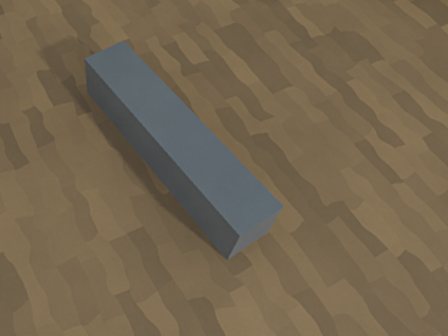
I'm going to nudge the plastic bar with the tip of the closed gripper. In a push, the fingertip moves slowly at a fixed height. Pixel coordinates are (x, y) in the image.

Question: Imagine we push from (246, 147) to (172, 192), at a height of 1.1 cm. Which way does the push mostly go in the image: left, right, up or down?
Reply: left

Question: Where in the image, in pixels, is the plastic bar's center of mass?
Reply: (170, 140)

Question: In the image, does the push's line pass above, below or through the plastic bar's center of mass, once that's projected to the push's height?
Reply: Below it

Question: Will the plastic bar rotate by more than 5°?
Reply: Yes.
